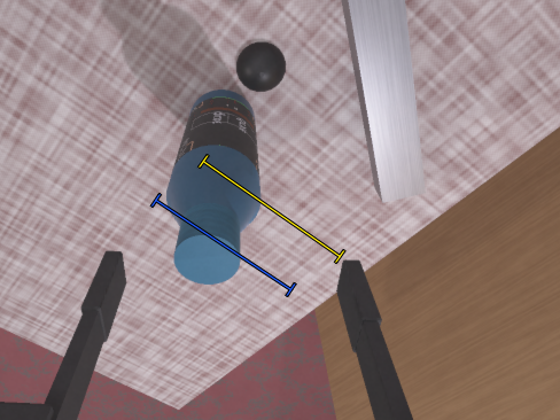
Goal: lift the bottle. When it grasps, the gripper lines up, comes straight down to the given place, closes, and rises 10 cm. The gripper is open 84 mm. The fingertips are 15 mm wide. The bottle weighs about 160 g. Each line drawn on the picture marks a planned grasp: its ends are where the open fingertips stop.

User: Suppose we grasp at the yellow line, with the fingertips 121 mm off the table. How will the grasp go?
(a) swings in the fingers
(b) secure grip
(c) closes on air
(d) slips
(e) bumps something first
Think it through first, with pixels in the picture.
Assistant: Open fingertips: (203, 161) and (339, 256)
Way in: clear.
Between the pads: nothing. They close 4 mm to the side of it.
Answer: c
